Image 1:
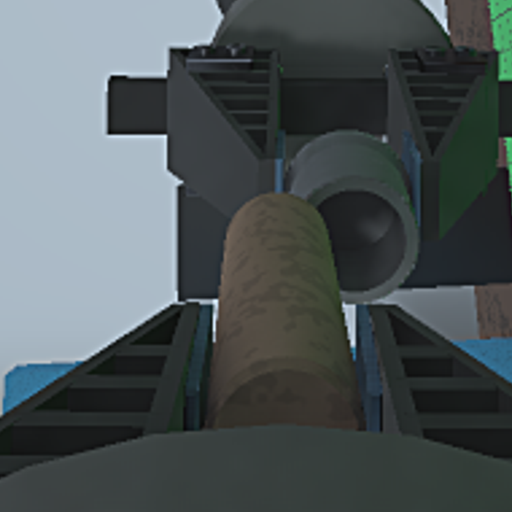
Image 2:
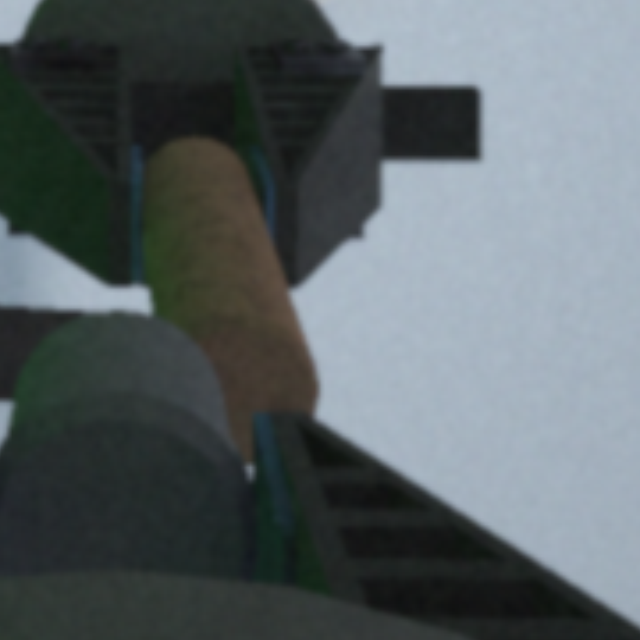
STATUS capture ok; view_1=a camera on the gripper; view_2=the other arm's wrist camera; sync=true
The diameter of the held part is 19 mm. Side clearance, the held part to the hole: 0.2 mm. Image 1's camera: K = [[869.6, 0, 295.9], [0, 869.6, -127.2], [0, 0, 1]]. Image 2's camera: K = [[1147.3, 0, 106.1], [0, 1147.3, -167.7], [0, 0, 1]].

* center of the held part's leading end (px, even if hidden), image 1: [277, 243]
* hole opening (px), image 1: [354, 241]
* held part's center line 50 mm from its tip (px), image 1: [283, 391]
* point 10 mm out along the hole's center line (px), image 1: [359, 266]
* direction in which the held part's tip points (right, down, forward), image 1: [-0.04, 0.05, 1.00]
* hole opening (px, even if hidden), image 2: [118, 413]
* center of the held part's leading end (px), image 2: [241, 396]
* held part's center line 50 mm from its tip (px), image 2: [200, 217]
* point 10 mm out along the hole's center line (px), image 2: [118, 371]
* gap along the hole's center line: 0.0028 m
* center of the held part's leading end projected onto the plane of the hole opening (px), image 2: [243, 408]
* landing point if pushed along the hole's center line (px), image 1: [277, 236]
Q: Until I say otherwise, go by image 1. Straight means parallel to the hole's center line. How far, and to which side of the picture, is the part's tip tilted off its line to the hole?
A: 2° to the left
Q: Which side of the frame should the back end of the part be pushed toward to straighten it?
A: Left
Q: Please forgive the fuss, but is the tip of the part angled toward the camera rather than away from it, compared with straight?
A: No
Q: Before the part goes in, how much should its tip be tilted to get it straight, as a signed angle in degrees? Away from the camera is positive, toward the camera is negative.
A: -4°
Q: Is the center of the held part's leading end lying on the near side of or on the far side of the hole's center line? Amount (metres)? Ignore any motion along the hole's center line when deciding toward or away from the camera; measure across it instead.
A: near side, 0.0019 m
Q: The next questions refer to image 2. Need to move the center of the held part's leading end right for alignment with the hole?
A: no
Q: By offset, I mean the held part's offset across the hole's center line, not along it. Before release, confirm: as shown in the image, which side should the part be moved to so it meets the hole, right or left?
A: Left
